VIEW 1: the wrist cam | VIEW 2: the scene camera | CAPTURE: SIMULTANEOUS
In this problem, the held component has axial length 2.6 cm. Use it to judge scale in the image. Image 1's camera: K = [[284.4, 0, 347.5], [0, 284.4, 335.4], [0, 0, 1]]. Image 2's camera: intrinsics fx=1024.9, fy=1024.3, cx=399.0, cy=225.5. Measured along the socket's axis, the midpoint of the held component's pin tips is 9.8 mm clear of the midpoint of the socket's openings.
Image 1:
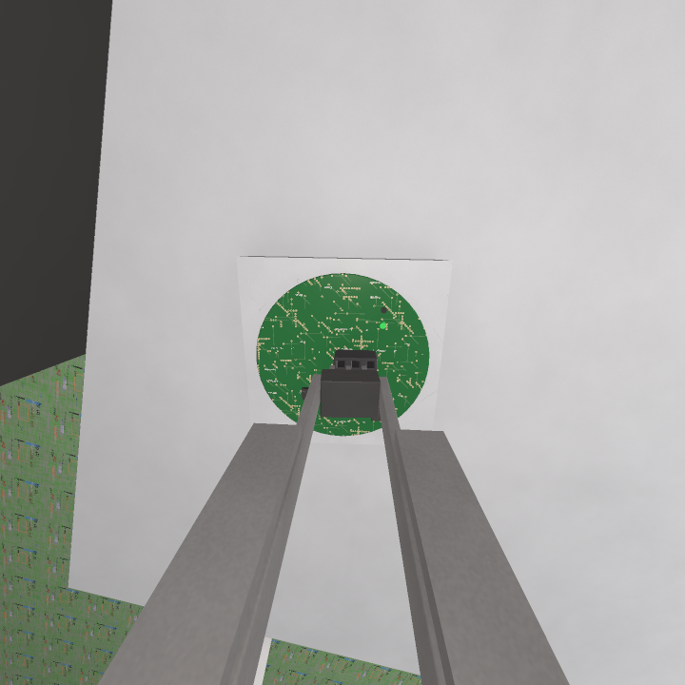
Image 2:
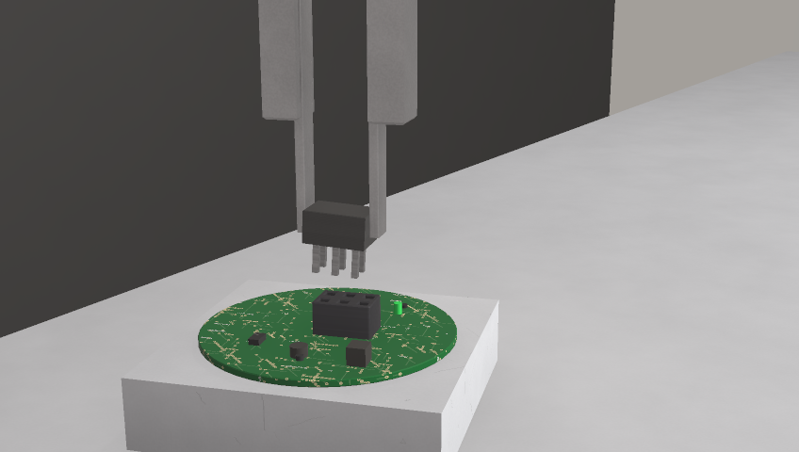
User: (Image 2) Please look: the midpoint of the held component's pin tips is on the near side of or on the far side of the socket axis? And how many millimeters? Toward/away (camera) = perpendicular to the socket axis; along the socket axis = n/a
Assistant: far side, 3.4 mm
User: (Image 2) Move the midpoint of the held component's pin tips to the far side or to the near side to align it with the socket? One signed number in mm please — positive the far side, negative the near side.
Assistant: -3.4
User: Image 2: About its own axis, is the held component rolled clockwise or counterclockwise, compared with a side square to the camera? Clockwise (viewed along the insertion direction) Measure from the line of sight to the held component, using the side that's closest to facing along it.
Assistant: clockwise
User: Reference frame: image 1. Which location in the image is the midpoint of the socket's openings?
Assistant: (355, 371)
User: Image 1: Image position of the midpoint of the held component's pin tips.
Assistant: (347, 375)
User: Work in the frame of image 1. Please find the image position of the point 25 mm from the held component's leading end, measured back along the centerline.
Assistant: (349, 399)
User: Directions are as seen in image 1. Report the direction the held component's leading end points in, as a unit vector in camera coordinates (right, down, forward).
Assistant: [-0.03, -0.28, 0.96]
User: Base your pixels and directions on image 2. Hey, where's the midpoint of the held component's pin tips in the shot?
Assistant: (338, 271)
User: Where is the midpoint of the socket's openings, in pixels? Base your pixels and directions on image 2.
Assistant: (346, 298)
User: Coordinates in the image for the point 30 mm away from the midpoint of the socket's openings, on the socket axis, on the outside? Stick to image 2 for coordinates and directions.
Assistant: (345, 224)
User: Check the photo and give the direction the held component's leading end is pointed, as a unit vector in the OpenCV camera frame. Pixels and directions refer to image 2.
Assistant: [-0.05, 0.96, 0.27]
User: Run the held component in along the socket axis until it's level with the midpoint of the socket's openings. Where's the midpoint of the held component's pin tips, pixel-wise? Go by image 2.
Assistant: (338, 295)
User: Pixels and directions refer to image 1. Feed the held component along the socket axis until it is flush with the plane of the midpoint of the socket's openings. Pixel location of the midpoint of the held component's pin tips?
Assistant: (348, 367)
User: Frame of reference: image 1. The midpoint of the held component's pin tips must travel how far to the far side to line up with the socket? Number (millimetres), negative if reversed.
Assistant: +2.3
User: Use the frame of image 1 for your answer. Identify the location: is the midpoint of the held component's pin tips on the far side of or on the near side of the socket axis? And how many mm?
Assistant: near side, 2.3 mm
